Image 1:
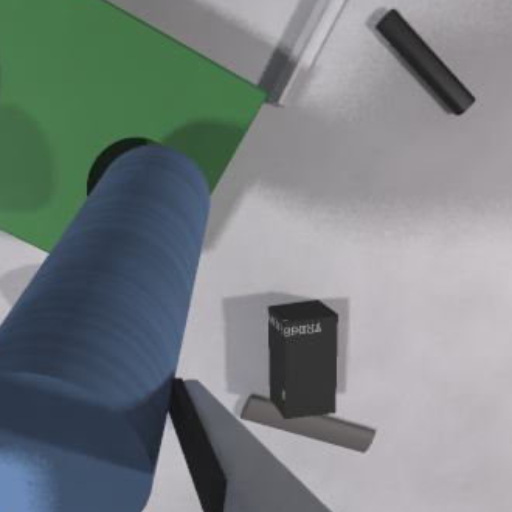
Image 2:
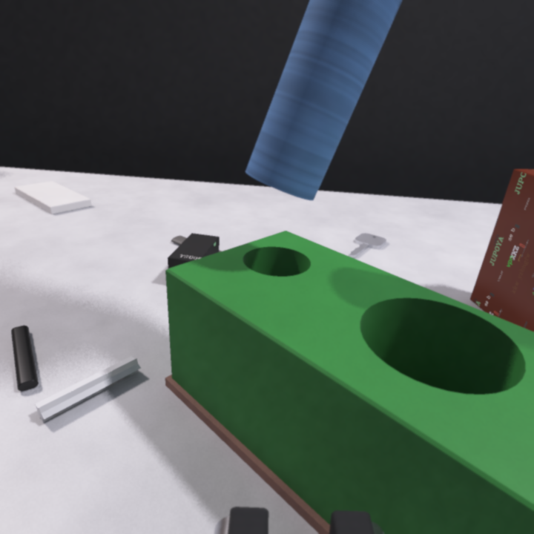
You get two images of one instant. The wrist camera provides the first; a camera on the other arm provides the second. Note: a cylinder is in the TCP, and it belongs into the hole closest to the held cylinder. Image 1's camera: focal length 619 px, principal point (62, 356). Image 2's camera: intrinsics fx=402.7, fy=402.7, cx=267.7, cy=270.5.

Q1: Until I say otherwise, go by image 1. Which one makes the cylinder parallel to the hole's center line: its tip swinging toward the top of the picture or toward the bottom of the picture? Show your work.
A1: Tip at (152, 202)
50 mm back along its center line: (118, 281)
If it were straight, that would be at (185, 236)
The difference has a component of 48.7 px toward the bottom of the picture
At about 4.68 px/mm, that's 48.7 / 4.68 = 10.4 mm
Its rear end leans asin(10.4 / 50) = 12° that way, so its tip points toward the top of the picture
=> down
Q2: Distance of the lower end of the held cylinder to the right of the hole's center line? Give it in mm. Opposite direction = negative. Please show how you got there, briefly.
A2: Tip at (152, 202), hole at (134, 187)
Gap along the axis ≈ 35.6 mm
Pushed straight in, it lands at (138, 187)
Its miss has a component of 4.0 px right
Scale that way ≈ 2.99 px/mm
Offset = 4.0 / 2.99 = 1.3 mm
=> 1.3
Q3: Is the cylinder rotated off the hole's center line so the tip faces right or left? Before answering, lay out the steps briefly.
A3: Tip at (152, 202)
50 mm back along its center line: (118, 281)
If it were straight, that would be at (185, 236)
The difference has a component of 62.4 px left
At about 4.74 px/mm, that's 62.4 / 4.74 = 13.2 mm
Its rear end leans asin(13.2 / 50) = 15° that way, so its tip points right
=> right
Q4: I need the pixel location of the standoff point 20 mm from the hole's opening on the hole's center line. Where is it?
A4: (141, 195)
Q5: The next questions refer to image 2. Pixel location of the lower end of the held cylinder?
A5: (279, 185)
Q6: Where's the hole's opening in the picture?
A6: (276, 260)
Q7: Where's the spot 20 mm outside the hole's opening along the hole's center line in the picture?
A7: (280, 220)
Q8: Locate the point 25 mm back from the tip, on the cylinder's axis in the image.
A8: (303, 128)
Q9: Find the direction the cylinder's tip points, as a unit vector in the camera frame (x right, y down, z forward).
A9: [-0.37, 0.87, 0.32]
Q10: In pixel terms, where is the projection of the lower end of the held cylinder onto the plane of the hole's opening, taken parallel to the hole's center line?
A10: (274, 259)
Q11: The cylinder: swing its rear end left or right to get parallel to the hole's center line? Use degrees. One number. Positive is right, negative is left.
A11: -18
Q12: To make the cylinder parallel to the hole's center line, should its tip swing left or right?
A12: right
